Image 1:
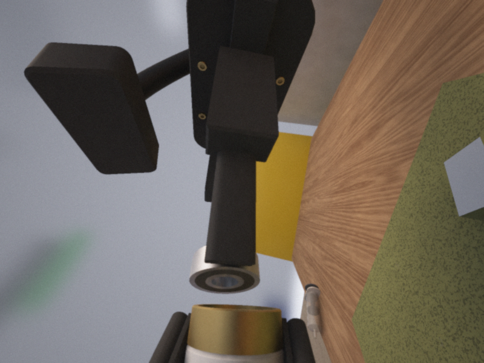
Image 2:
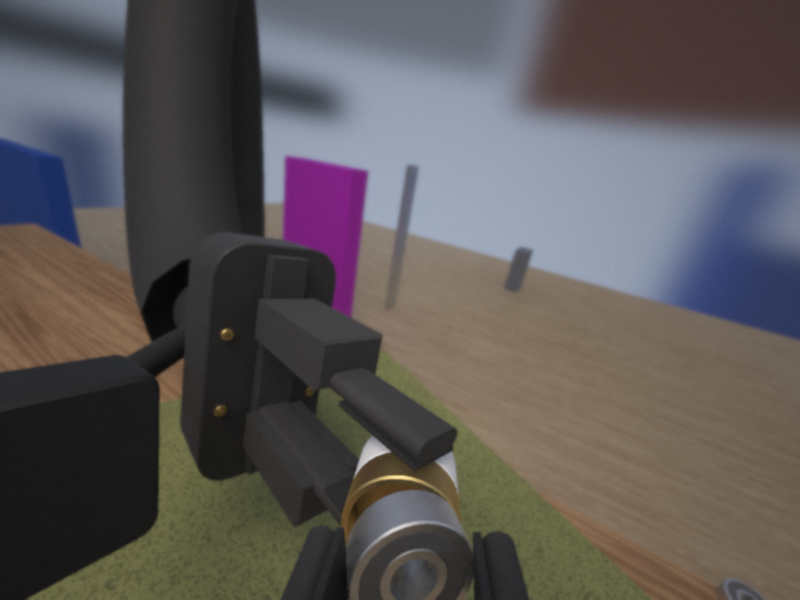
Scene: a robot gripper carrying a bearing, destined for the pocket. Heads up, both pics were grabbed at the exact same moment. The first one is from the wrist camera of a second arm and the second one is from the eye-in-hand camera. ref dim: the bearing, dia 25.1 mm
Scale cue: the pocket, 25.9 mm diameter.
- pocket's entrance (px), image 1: (236, 306)
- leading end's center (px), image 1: (224, 282)
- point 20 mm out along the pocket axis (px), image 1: (239, 245)
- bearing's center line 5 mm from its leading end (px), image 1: (225, 268)
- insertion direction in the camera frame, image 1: [-0.04, 0.87, -0.49]
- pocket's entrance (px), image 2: (400, 531)
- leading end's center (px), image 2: (404, 542)
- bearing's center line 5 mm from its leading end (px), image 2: (410, 564)
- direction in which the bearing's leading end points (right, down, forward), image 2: [-0.21, -0.15, 0.97]
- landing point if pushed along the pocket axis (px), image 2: (407, 515)
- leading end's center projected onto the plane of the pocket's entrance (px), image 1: (223, 305)

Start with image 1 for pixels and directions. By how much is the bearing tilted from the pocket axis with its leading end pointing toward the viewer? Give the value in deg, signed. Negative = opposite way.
17

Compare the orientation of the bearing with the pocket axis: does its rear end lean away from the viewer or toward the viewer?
away

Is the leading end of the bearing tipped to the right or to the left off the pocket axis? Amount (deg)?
2 deg right

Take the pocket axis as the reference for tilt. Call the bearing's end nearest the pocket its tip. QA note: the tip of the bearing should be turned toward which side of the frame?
Left

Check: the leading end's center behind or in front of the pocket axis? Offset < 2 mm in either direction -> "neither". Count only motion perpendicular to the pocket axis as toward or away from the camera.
neither

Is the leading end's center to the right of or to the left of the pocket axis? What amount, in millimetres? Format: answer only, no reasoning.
4.6 mm left
